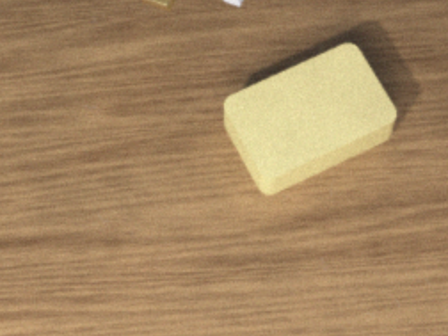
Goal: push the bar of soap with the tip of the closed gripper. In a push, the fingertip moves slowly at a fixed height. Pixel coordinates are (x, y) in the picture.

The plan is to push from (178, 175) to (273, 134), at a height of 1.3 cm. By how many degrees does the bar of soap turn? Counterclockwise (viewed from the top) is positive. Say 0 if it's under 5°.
0
